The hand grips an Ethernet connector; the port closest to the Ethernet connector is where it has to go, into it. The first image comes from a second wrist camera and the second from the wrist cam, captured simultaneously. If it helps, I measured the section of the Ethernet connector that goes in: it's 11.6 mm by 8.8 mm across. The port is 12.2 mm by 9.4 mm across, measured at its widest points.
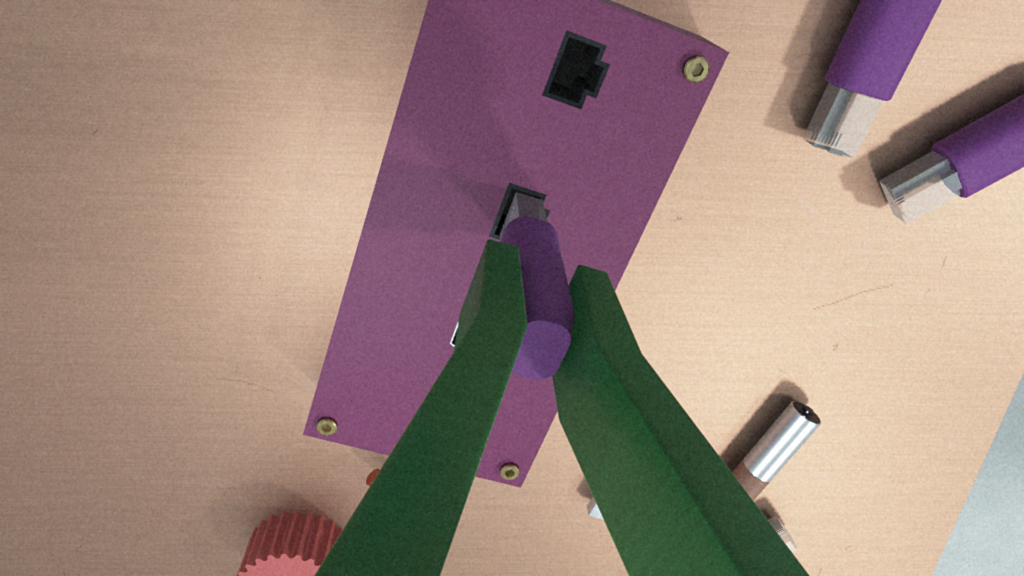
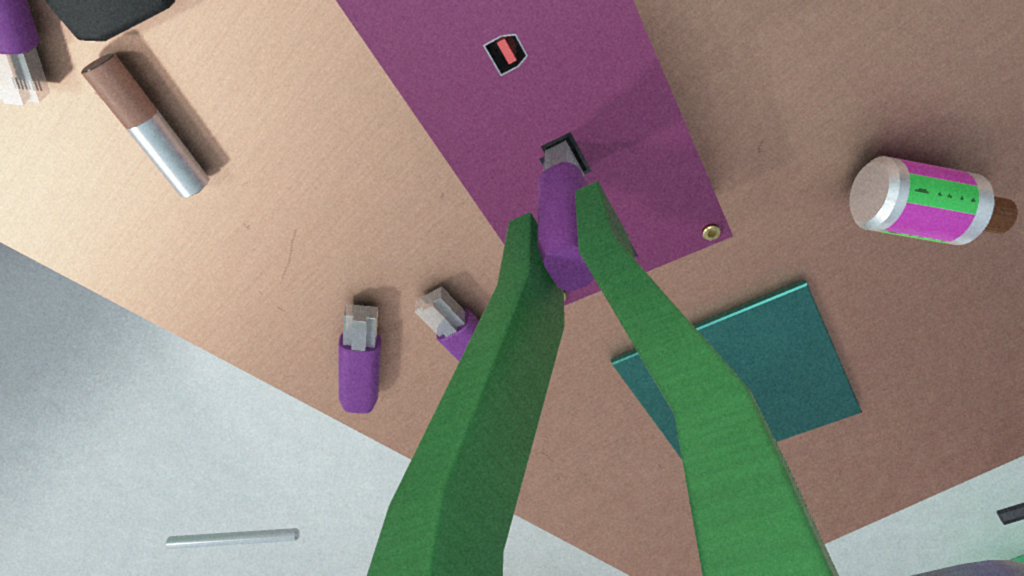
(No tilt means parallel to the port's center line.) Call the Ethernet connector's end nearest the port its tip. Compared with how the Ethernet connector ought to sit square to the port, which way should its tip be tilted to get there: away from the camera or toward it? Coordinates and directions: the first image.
Away from the camera
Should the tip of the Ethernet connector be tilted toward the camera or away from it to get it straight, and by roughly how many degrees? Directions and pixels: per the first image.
Away from the camera, 4°
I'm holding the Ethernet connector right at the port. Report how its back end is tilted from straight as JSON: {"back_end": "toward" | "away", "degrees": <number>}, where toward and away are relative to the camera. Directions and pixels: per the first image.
{"back_end": "away", "degrees": 4}
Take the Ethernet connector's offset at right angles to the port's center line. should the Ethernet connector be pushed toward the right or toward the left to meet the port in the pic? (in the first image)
toward the left
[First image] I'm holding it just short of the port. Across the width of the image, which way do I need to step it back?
To the left.
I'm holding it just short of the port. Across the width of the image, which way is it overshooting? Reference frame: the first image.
To the right.
